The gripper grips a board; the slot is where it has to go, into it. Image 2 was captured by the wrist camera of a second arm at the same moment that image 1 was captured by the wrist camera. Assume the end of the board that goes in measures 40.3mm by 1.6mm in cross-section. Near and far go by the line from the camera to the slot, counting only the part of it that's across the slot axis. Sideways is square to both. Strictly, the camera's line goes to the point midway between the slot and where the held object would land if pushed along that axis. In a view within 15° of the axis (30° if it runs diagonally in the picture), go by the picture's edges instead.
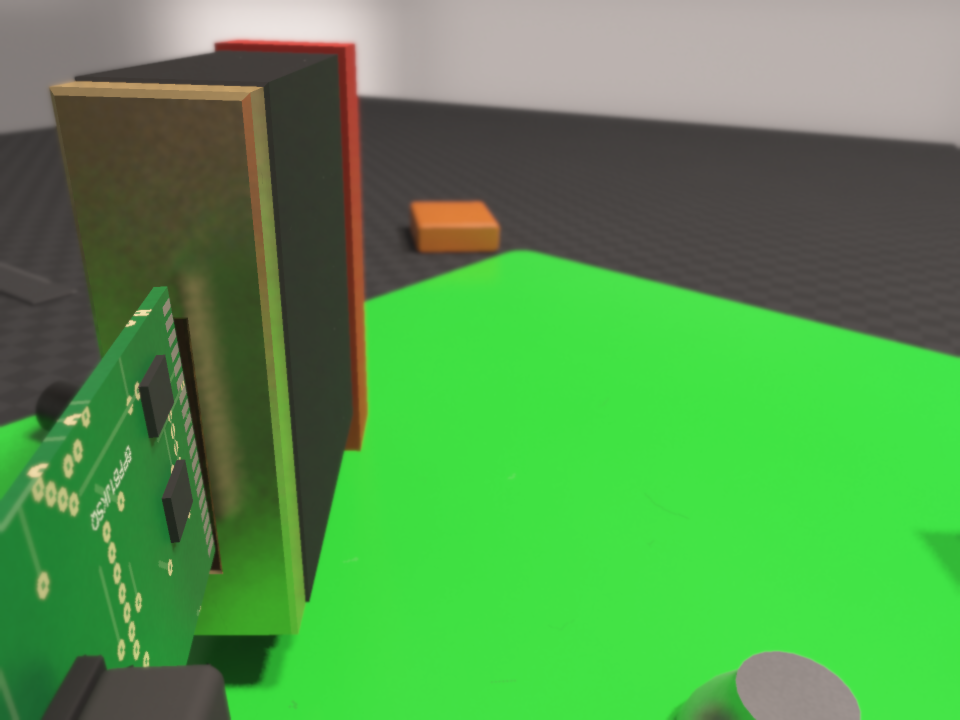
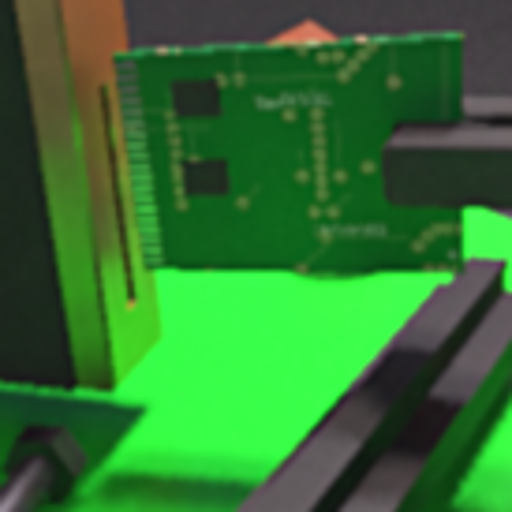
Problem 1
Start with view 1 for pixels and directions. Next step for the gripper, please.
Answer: Swing the board's back end 5 degrees left and 4 degrees away from the camera, pivoting on its leading end. Move the board 3 mm right and 5 mm away from the camera. Then guide it straight in.
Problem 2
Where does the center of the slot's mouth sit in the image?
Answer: (195, 456)
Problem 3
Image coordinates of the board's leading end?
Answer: (187, 428)
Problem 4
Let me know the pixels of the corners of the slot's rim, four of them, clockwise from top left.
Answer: (165, 319), (185, 320), (220, 572), (203, 572)
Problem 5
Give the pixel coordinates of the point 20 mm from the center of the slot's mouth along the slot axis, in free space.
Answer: (143, 547)
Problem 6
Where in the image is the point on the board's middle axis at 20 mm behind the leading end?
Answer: (152, 518)
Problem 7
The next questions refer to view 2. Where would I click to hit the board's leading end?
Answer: (129, 166)
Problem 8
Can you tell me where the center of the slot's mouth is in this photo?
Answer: (118, 199)
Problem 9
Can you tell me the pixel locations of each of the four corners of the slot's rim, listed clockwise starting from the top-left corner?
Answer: (99, 87), (106, 84), (135, 300), (129, 305)
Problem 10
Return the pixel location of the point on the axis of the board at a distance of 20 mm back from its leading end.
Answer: (239, 164)
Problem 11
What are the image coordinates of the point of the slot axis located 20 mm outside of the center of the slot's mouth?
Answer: (222, 202)
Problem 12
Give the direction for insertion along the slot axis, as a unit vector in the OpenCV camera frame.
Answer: [-0.91, -0.07, 0.40]
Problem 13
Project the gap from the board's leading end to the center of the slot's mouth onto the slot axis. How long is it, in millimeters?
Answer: 3 mm
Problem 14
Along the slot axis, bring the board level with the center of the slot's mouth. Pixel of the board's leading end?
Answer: (115, 166)
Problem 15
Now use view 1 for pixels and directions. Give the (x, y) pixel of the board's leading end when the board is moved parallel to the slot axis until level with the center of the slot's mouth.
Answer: (193, 418)
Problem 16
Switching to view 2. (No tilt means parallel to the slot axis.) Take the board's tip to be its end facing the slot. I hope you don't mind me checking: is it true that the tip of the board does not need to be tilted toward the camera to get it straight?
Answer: Yes
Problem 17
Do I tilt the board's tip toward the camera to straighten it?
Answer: No.
